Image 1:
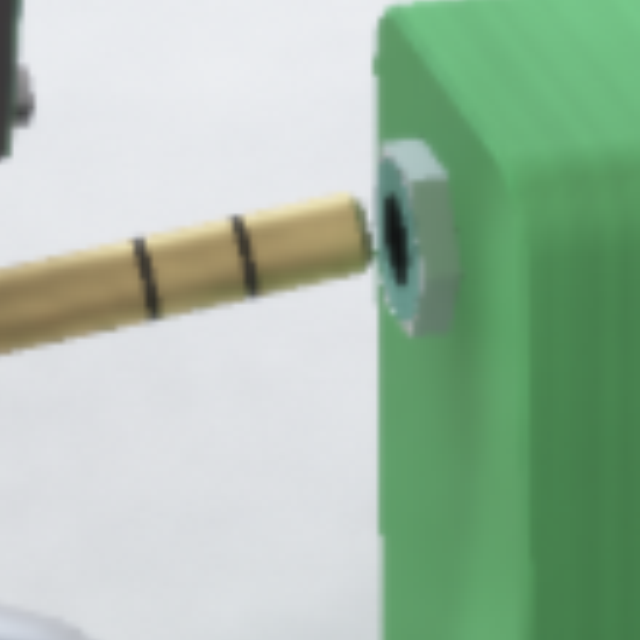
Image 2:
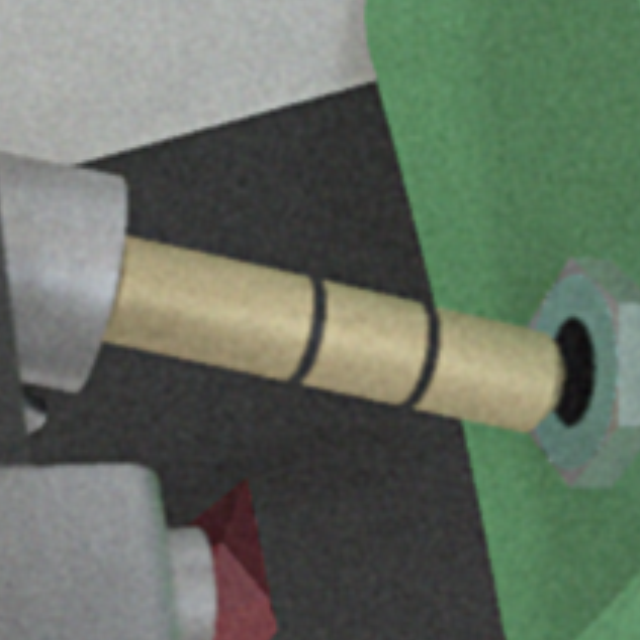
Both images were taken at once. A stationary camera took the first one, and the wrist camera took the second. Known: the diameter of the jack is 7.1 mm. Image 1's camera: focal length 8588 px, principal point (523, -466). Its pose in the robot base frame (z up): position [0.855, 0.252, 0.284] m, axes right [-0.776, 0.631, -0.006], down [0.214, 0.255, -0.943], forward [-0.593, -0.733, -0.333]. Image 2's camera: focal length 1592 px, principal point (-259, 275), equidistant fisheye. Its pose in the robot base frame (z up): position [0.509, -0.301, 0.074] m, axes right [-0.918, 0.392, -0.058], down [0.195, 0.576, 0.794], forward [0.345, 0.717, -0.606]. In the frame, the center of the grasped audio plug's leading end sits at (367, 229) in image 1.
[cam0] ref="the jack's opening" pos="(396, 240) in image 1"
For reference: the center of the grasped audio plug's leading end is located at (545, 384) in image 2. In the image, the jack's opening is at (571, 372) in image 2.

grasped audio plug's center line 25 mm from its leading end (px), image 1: (39, 303)
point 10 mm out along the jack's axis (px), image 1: (267, 256)
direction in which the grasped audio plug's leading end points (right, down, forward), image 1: [0.97, -0.21, 0.13]
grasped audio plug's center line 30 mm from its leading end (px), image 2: (96, 284)
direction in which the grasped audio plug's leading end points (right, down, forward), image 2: [0.98, 0.21, -0.06]
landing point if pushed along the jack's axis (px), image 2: (576, 385)
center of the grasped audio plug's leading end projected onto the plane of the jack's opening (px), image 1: (396, 226)
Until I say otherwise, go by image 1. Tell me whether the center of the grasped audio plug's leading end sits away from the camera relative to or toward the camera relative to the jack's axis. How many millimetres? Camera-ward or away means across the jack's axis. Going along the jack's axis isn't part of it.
0 mm
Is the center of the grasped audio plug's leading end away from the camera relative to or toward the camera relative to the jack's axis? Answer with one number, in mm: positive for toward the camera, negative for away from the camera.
0
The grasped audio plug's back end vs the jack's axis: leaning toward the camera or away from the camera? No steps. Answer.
away
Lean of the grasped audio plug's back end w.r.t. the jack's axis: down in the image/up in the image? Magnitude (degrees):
down, 5°
